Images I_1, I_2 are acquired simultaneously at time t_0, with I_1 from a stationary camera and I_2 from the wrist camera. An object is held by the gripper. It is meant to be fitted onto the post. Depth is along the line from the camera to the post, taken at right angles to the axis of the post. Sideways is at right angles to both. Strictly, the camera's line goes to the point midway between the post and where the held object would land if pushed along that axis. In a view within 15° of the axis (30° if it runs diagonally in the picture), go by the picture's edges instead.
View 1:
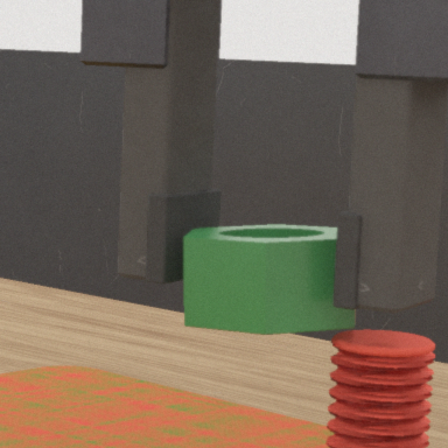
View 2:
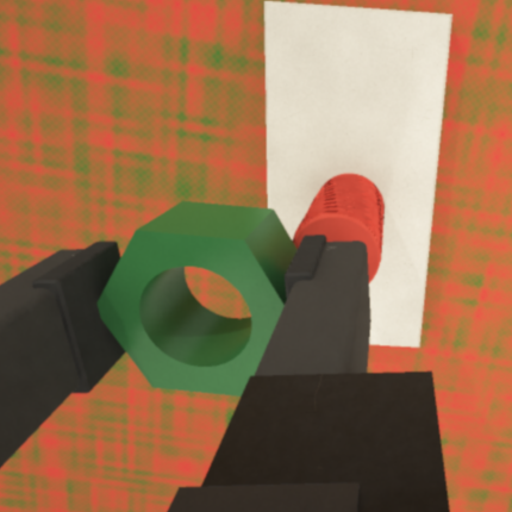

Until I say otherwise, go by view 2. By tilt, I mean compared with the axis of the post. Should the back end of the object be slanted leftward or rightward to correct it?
It should be slanted rightward.
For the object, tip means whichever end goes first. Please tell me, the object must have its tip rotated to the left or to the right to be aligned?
To the left.
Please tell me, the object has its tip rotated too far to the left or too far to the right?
Too far to the right.
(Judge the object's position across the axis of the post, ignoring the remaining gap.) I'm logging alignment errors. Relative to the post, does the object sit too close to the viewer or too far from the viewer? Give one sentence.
It sits too far from the viewer.
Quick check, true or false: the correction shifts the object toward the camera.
True
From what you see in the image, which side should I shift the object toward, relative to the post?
The right
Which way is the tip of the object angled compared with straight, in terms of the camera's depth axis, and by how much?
Toward the camera, 2°
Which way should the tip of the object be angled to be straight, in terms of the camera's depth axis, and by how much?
Away from the camera, 2°
